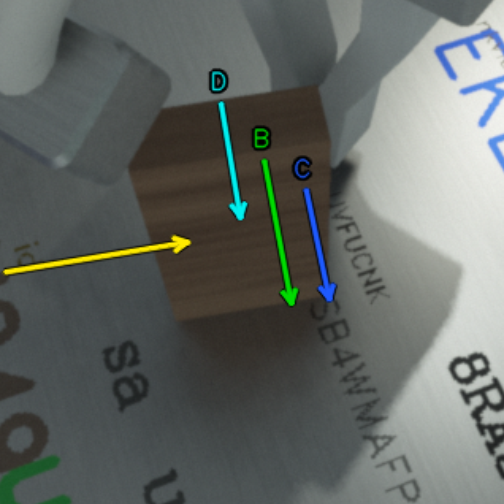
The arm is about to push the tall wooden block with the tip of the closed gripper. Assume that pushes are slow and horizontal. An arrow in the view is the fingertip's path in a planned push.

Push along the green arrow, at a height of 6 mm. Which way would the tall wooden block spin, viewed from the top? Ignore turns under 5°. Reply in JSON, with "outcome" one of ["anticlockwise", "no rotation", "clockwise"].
{"outcome": "clockwise"}
